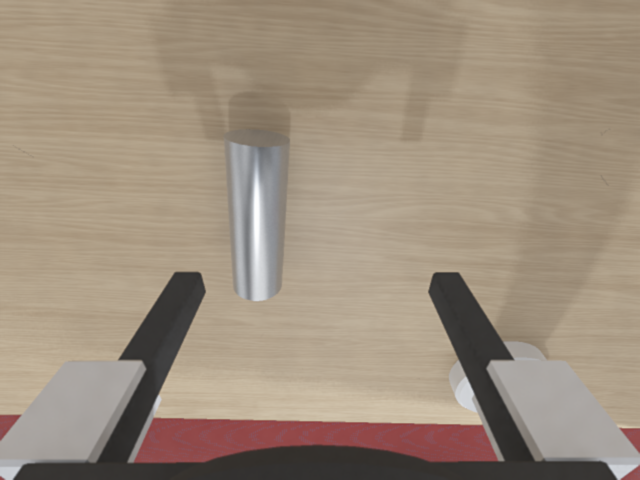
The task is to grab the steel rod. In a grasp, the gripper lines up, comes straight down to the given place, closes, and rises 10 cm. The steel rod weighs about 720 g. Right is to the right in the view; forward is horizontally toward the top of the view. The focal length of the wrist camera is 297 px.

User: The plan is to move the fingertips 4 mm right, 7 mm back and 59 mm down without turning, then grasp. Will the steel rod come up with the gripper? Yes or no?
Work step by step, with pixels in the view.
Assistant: Open fingertips: (244, 227) and (402, 227)
Their height above the table: 20 mm
Way in: a finger hits the steel rod at (239, 244).
Answer: No
